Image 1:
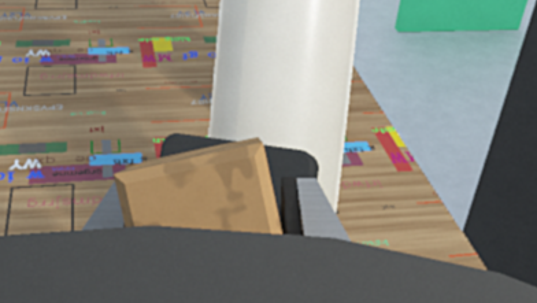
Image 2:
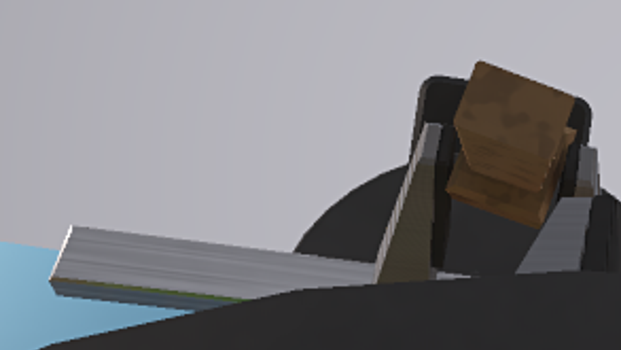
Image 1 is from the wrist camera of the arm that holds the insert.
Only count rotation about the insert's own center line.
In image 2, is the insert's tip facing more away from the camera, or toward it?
toward
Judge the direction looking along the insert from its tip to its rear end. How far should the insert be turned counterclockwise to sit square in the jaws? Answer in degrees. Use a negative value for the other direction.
12
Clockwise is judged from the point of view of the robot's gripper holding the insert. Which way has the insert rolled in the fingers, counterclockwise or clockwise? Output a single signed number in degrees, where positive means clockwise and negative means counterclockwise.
-12
